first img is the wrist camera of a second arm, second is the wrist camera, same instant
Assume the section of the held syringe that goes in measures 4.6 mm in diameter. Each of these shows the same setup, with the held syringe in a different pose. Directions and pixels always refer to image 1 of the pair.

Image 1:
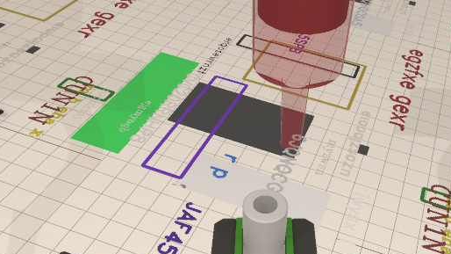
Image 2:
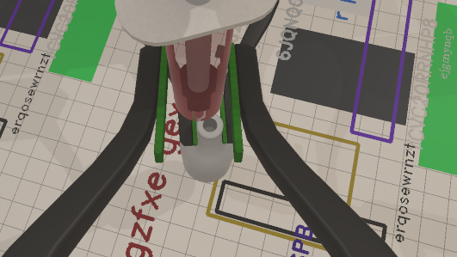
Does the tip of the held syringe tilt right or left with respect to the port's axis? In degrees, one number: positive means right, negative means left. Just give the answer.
0
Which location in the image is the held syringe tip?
[290, 143]
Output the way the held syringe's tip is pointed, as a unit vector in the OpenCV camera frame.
[-0.02, 0.62, 0.79]

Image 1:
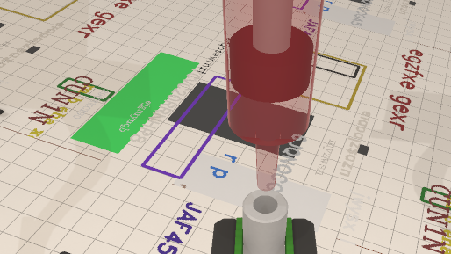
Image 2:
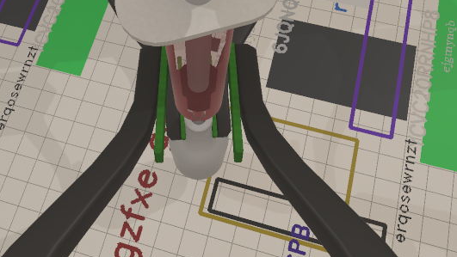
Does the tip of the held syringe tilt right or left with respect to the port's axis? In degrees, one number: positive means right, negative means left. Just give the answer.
0
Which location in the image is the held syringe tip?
[266, 184]
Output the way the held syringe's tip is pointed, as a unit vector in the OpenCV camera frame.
[-0.02, 0.62, 0.79]
